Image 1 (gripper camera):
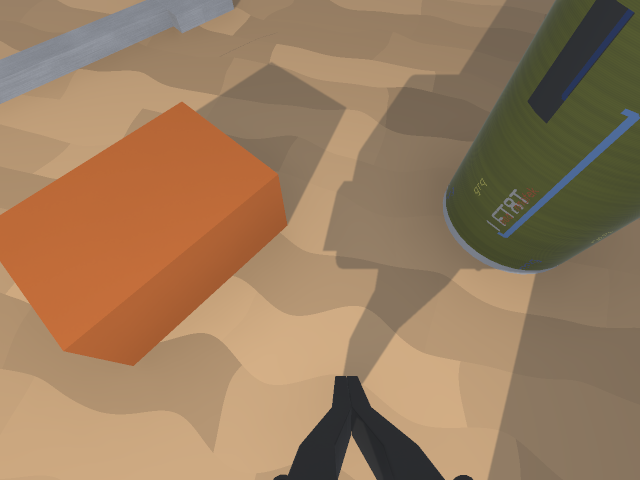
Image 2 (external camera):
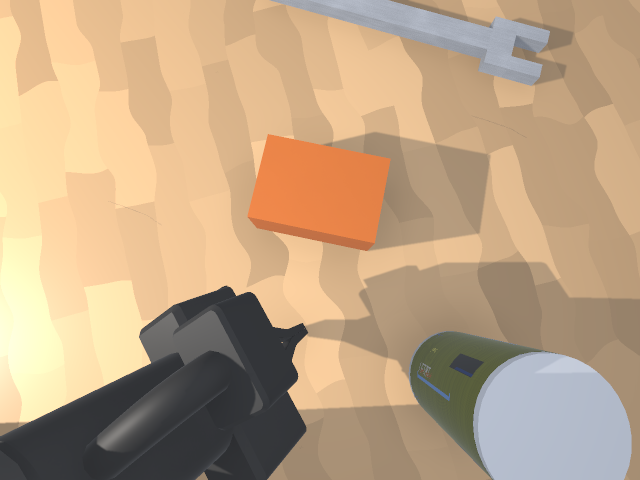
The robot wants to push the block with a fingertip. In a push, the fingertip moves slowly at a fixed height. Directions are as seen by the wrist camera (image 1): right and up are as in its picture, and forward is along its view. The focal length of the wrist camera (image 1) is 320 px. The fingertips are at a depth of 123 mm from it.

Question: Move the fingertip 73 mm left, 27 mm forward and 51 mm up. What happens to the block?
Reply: It slides along with almost no turn.
